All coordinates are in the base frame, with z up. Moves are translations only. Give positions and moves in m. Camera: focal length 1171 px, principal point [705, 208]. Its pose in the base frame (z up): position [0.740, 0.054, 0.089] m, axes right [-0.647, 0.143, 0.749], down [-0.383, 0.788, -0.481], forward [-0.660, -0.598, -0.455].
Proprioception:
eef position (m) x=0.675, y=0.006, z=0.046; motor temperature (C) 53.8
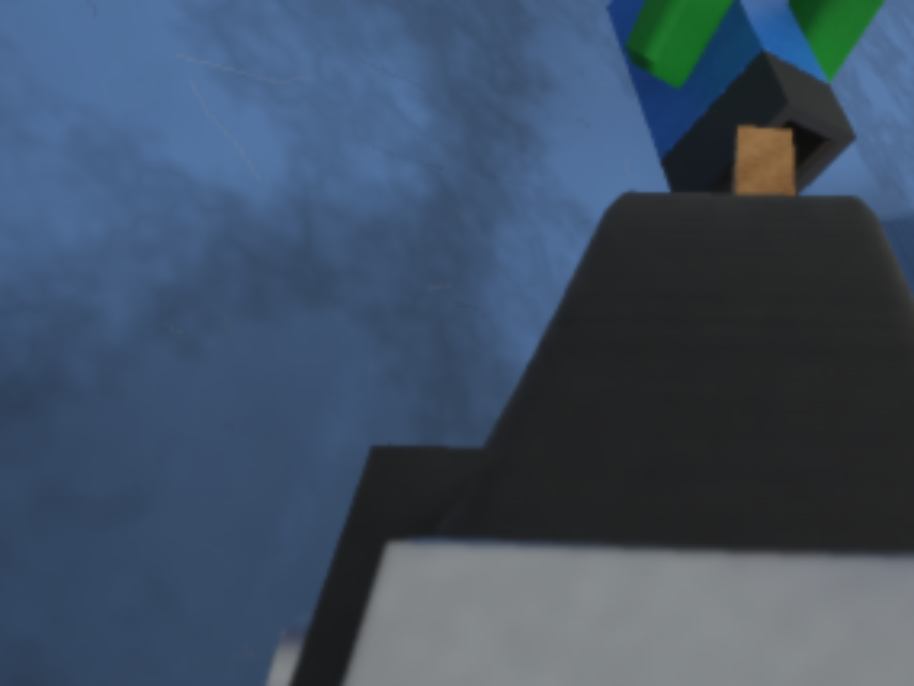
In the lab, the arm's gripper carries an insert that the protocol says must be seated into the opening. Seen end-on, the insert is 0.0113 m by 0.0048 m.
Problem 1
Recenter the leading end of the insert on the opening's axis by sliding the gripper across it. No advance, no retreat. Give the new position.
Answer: x=0.673, y=0.006, z=0.046
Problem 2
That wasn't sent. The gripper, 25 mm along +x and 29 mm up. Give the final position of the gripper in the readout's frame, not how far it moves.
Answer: x=0.700, y=0.006, z=0.075
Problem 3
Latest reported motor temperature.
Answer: 53.8 C
